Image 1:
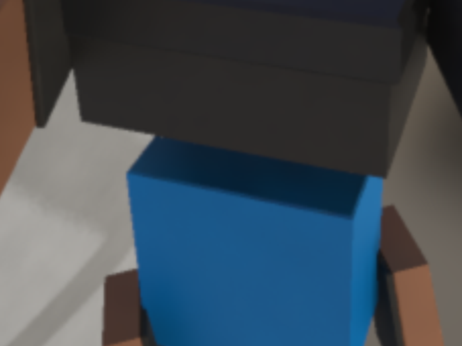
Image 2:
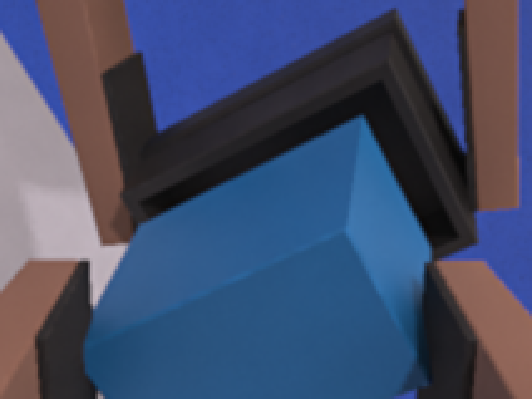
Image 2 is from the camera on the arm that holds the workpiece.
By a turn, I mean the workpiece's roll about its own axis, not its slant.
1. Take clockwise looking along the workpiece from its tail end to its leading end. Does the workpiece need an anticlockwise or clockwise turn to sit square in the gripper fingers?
clockwise
